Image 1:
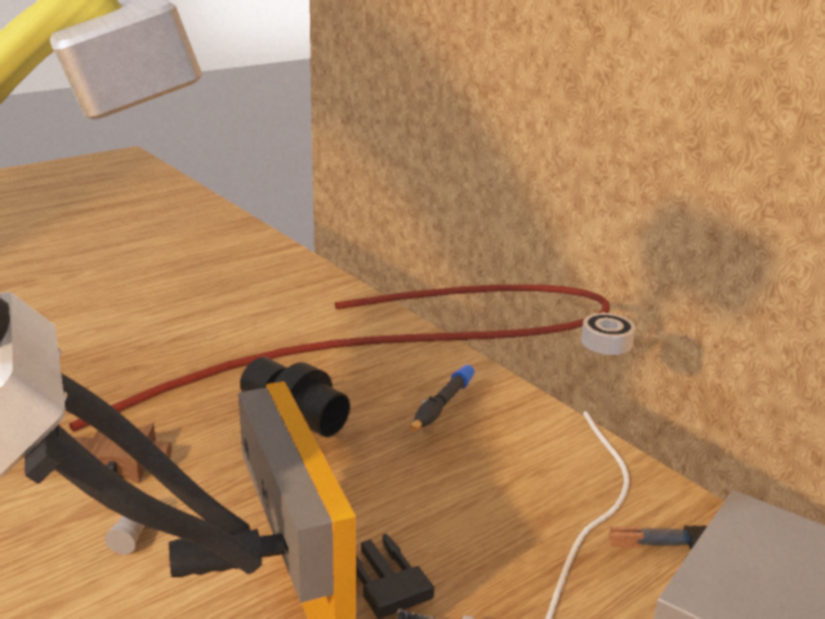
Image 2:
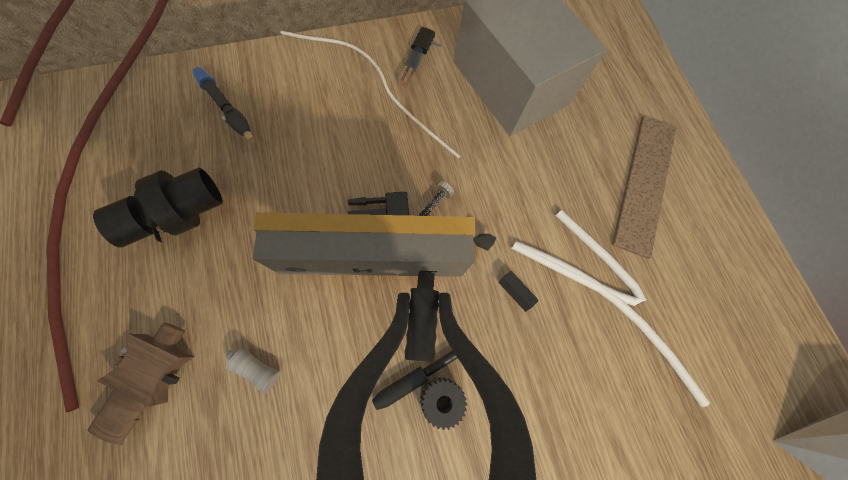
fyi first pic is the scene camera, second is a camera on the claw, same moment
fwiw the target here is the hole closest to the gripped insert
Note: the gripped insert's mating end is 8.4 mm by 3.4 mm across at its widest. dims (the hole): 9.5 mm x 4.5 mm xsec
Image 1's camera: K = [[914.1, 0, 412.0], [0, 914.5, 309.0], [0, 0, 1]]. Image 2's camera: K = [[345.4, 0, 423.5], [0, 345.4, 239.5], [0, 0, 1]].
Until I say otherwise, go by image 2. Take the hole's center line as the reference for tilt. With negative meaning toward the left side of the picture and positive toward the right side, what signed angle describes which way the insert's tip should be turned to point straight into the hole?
-4.5°
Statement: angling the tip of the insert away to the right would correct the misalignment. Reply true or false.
false
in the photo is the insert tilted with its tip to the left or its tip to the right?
right
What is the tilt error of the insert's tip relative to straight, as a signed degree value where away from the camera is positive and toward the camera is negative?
+3.6°
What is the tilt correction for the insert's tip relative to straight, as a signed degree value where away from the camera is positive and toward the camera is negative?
-3.6°
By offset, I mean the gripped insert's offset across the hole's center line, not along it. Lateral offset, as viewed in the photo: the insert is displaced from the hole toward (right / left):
Left
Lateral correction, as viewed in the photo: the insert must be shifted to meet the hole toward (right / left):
Right
